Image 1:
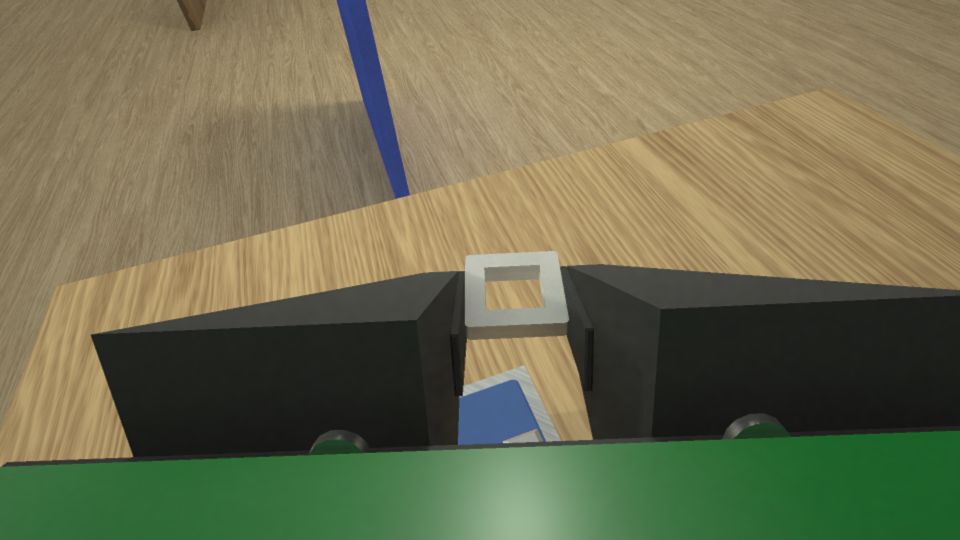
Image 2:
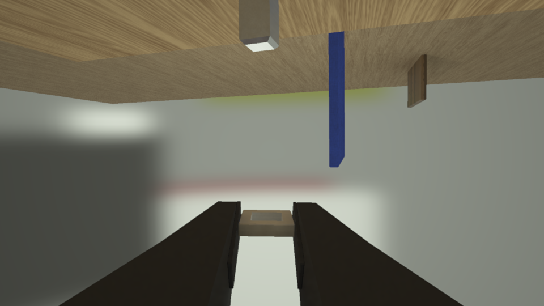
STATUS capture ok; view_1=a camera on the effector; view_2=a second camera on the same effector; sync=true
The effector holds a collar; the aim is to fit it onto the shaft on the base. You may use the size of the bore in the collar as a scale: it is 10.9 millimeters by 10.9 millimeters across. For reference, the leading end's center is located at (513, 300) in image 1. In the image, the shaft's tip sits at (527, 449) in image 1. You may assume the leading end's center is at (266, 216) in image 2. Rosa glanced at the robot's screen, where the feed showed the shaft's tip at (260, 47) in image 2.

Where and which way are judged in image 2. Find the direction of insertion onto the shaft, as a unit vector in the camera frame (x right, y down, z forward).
[-0.02, -1.00, -0.04]
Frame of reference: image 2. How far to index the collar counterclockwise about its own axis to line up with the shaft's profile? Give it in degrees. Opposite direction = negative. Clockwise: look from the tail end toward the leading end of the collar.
18
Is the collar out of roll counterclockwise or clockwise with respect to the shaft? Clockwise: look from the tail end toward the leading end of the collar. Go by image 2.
clockwise
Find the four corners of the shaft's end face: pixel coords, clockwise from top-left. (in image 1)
(508, 441), (534, 432), (546, 457), (519, 467)
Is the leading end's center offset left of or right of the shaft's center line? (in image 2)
right
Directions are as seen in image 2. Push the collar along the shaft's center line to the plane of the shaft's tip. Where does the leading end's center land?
(264, 50)
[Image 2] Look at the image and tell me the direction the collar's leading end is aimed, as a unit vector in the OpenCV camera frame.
[0.02, -1.00, -0.05]
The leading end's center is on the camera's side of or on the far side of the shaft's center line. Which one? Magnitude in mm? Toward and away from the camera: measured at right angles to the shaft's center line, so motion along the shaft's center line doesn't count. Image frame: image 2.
far side, 3.4 mm
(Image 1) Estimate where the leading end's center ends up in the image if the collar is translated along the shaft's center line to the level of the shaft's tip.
(521, 437)
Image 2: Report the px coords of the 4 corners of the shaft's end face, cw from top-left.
(244, 44), (267, 42), (274, 49), (253, 51)
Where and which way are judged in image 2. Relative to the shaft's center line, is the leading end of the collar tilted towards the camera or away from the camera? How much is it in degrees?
towards, 1 degree
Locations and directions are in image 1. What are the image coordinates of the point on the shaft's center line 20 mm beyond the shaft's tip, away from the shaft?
(525, 412)
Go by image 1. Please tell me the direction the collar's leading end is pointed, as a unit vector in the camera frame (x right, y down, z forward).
[0.05, 0.70, 0.71]
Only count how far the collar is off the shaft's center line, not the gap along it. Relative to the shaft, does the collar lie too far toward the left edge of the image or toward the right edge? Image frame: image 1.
It lies too far toward the left edge.
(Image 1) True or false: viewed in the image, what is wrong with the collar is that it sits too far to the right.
False
